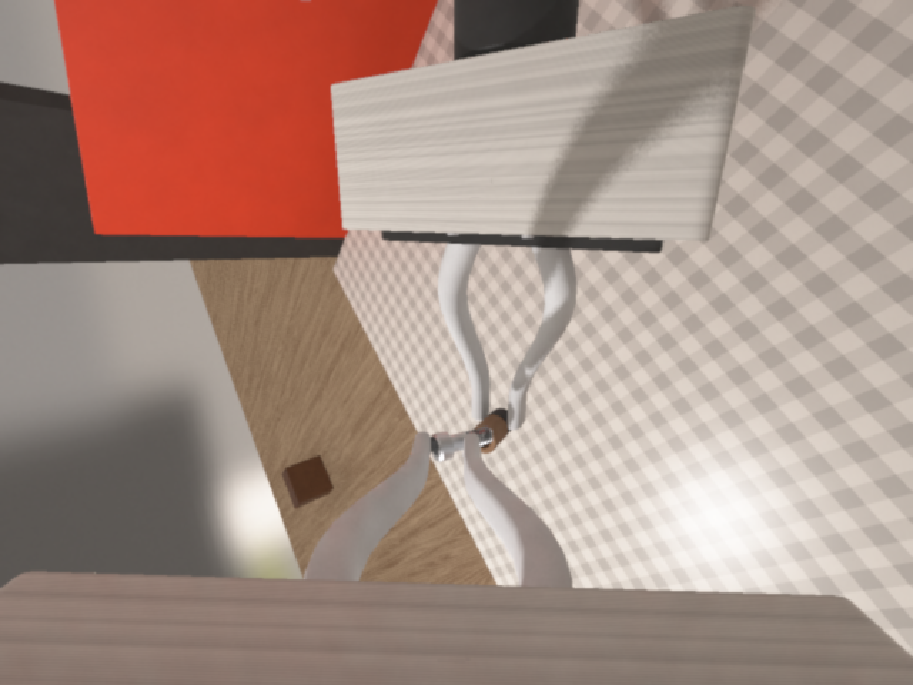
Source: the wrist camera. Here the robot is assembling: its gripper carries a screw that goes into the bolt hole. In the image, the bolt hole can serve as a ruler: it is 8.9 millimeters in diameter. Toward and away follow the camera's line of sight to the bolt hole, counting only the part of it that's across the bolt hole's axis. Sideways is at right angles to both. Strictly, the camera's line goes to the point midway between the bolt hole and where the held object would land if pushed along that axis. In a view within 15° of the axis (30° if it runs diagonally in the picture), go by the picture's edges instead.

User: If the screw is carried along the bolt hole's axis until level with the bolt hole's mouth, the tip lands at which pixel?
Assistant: (495, 427)
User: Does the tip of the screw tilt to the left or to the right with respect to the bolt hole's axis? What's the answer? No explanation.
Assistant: right
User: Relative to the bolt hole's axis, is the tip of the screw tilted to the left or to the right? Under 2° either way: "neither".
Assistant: right
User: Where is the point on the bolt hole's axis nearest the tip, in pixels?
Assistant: (475, 447)
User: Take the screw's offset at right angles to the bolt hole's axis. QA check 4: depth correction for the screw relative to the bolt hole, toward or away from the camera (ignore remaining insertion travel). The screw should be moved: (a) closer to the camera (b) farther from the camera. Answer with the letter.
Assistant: b
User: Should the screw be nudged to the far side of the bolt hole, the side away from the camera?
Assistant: Yes
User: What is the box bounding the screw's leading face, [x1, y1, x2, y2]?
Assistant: [484, 425, 493, 442]
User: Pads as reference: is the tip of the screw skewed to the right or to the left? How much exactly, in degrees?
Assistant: right, 61°
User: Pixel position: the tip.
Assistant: (488, 434)
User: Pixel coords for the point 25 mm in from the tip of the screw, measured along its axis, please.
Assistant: (441, 447)
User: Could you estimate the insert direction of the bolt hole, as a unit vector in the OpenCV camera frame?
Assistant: [0.48, -0.21, 0.85]
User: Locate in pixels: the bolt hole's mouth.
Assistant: (482, 440)
